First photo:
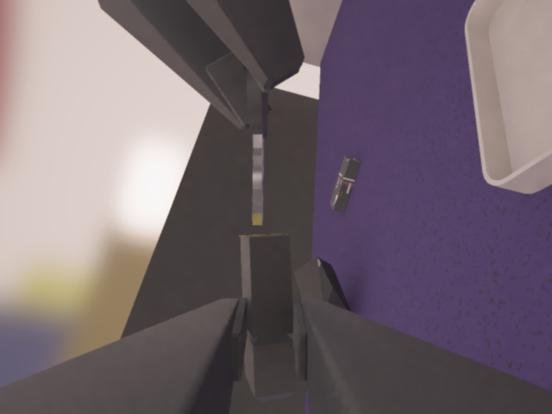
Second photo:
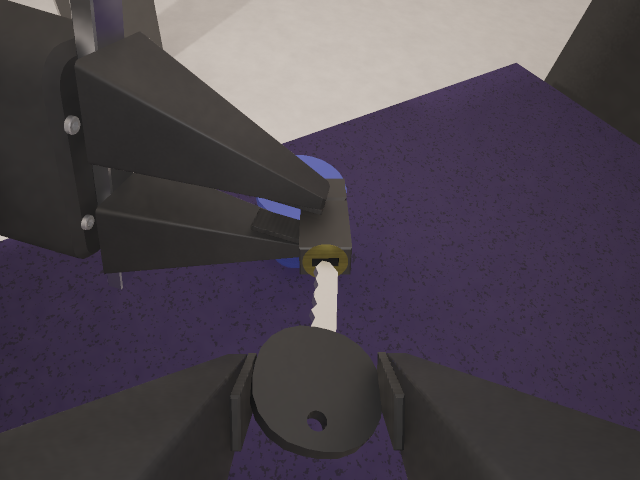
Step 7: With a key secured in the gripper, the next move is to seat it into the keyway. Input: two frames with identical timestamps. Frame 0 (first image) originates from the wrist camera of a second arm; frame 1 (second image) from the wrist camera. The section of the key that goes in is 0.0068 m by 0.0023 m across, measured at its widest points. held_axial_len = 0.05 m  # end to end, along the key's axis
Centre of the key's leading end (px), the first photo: (257, 225)
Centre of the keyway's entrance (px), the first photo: (263, 235)
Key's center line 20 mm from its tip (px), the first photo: (258, 148)
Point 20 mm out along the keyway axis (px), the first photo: (260, 159)
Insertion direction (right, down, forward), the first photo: [0.04, 1.00, -0.06]
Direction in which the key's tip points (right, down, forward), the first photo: [-0.01, 1.00, -0.01]
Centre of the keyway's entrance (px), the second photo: (325, 262)
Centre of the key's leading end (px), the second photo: (324, 264)
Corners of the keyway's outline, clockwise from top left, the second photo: (311, 258), (338, 258), (338, 266), (311, 266)
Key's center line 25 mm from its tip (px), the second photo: (320, 340)
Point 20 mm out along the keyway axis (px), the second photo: (327, 316)
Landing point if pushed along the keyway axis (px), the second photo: (324, 257)
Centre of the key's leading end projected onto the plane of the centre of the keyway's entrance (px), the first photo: (257, 235)
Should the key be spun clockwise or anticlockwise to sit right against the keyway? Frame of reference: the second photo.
anticlockwise
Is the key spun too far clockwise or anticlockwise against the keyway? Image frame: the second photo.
clockwise
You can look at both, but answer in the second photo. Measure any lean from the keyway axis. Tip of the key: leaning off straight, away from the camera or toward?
Toward
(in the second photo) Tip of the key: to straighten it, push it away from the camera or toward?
Away
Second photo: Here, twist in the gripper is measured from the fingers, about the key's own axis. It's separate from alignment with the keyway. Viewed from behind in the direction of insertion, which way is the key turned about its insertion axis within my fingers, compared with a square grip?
Clockwise
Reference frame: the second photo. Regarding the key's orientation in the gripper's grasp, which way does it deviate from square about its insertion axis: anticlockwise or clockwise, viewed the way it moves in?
Clockwise
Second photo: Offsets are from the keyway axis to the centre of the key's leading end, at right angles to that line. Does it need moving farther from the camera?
Yes.
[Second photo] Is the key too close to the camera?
Yes.
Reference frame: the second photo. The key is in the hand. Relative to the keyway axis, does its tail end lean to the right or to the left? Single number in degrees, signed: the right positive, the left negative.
-4
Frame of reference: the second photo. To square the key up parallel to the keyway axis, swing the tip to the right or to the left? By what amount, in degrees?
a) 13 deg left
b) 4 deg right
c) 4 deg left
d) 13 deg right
c
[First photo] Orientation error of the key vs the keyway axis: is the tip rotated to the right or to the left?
Left
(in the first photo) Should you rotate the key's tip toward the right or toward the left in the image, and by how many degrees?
Toward the right, 3°
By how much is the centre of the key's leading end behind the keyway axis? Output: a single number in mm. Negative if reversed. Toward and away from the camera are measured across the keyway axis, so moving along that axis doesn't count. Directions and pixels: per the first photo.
-0.5
